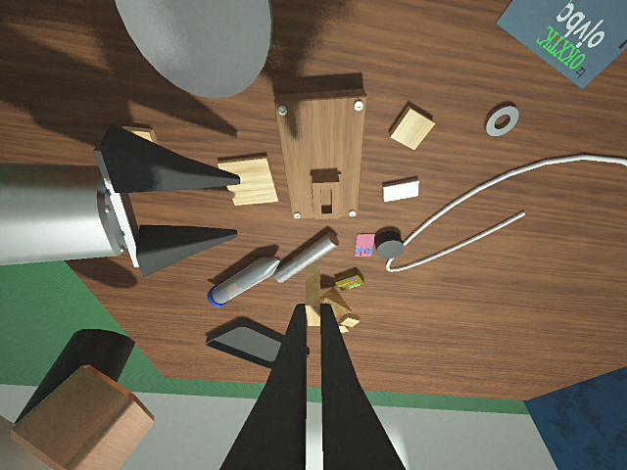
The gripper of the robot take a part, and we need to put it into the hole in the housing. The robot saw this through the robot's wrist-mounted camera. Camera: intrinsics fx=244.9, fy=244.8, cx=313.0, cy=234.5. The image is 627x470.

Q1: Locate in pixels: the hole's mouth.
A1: (326, 202)
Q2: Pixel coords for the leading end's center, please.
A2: (313, 276)
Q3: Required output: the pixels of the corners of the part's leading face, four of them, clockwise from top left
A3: (306, 264), (319, 264), (320, 287), (308, 287)
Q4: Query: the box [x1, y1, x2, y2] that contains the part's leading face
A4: [306, 264, 320, 287]
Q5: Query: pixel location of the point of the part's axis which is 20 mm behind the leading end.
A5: (313, 309)
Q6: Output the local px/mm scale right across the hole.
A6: 1.2
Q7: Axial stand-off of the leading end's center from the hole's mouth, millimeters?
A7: 84.6 mm
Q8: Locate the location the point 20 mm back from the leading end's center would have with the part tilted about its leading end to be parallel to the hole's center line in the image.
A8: (312, 308)
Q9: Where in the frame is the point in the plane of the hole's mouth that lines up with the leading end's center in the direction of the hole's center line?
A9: (315, 193)
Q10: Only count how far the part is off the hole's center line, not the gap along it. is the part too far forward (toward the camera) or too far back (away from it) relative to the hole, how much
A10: too far forward, 8.9 mm
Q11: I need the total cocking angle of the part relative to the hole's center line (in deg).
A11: 3°
